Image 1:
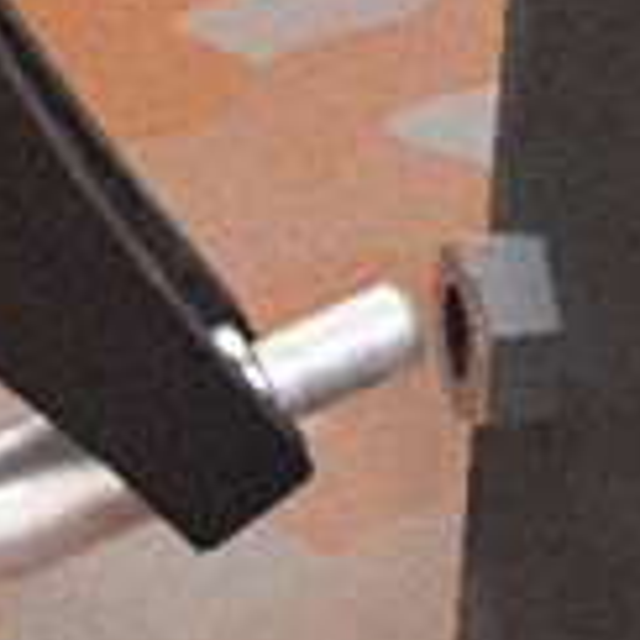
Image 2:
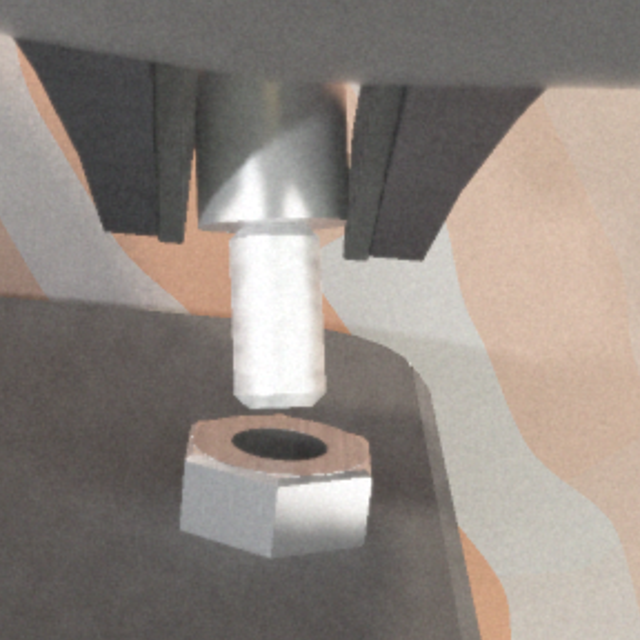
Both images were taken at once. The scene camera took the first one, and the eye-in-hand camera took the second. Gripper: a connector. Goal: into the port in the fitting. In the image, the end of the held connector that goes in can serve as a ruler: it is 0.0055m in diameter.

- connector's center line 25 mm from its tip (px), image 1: x=50, y=485
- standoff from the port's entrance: 2.9 mm
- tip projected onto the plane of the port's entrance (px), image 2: x=276, y=452
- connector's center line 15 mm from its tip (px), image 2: x=271, y=159
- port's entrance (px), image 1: x=457, y=332
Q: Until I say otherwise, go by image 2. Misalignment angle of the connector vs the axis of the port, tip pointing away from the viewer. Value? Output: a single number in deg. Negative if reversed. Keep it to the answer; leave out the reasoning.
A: -18
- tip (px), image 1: x=414, y=318
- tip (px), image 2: x=280, y=407
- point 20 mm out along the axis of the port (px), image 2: x=311, y=122
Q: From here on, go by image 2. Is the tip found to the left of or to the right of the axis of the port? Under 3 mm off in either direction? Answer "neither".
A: neither
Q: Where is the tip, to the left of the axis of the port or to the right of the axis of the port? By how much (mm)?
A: left, 0.2 mm
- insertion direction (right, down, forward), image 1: [0.98, -0.10, 0.20]
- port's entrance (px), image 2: x=279, y=444
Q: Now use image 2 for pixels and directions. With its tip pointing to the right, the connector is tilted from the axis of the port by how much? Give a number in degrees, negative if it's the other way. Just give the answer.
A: 8
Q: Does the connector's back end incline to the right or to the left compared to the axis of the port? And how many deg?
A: left, 8°
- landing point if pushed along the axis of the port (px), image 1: x=459, y=313
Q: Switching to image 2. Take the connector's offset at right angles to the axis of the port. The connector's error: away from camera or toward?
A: Toward the camera.
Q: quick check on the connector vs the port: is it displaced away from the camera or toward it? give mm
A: toward the camera, 1.5 mm
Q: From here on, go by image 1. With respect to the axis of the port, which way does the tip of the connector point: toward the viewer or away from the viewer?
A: toward
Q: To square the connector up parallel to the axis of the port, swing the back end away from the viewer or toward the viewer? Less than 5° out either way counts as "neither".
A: neither
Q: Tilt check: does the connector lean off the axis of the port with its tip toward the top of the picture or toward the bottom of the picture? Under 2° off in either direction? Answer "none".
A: up
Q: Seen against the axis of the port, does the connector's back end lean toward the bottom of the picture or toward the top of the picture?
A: down
